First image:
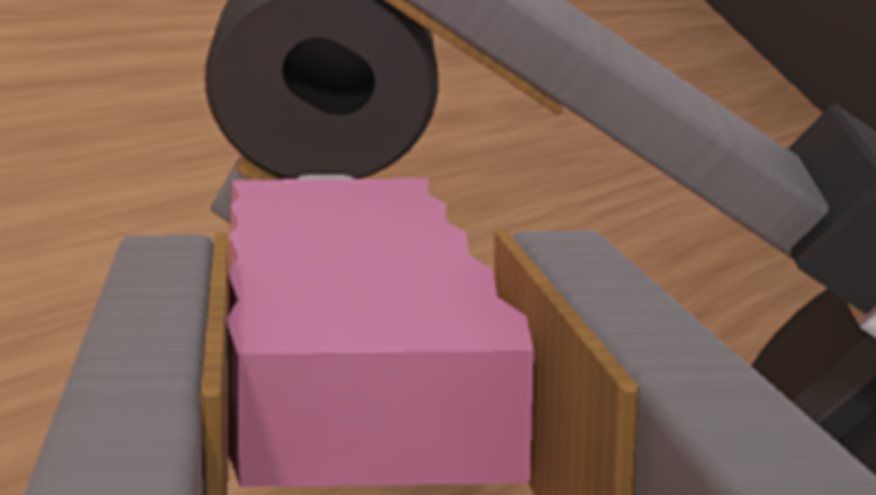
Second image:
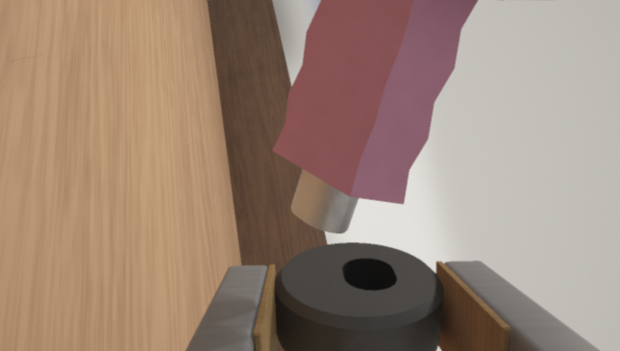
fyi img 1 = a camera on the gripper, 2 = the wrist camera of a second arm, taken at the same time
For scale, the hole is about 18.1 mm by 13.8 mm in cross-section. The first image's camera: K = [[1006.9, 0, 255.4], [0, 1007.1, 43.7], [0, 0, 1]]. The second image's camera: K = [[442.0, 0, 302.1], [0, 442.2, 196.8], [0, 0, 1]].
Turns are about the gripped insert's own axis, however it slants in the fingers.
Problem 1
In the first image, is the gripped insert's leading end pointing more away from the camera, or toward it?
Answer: away
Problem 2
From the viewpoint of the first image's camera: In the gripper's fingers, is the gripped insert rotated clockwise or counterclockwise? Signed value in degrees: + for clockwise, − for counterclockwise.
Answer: 0
